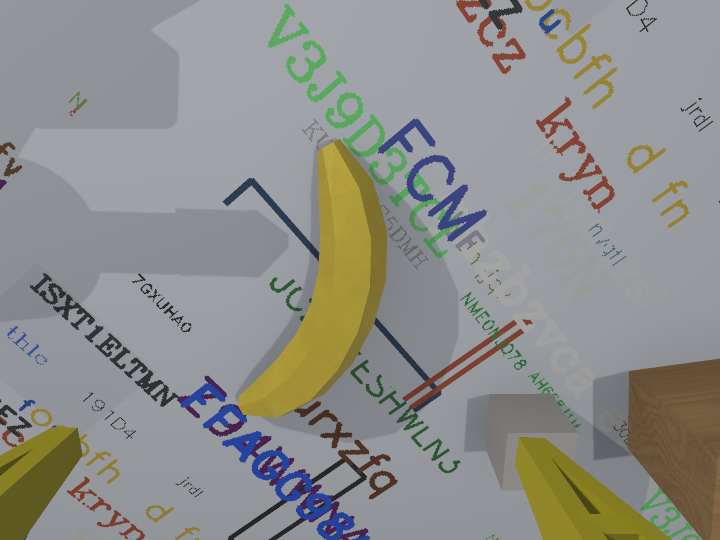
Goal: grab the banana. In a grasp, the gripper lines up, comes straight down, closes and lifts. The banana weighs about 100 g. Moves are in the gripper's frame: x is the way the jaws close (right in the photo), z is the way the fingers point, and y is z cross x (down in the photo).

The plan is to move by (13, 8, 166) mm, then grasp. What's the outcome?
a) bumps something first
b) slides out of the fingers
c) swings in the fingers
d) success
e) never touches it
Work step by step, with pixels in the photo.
Open fingertips: (284, 251) and (439, 255)
Their height above the table: 5 mm
Way in: clear.
The fingers overlap it by 25 mm from their tips.
Width at the pads: 35 mm
Once gripped, the pads press on it head-on.
Weight: about 100 g
Center of mass: (328, 308), 30 mm horizontally from the middle of where it's gripped
The pads can hold that.
Answer: d
